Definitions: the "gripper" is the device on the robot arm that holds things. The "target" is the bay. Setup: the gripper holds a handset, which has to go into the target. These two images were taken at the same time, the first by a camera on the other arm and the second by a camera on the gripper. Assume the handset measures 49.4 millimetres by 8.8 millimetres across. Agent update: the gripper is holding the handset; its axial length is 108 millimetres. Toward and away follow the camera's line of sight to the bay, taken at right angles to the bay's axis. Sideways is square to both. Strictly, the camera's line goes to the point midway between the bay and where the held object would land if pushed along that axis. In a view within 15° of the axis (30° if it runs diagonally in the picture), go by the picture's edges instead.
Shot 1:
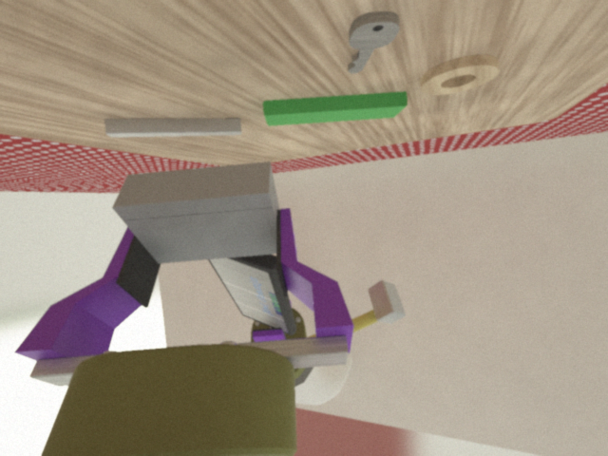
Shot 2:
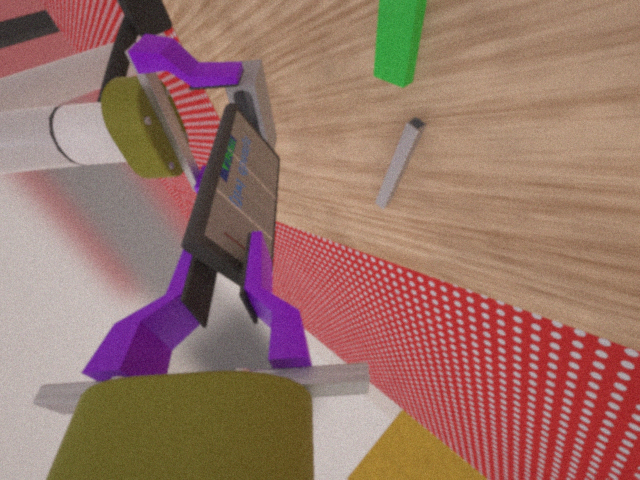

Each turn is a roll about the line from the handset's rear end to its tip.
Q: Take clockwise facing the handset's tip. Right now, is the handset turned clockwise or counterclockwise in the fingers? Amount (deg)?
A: Clockwise, 26°

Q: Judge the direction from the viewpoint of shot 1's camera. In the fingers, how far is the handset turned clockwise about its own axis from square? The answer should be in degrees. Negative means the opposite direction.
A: 26

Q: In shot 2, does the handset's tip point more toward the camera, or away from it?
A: Away
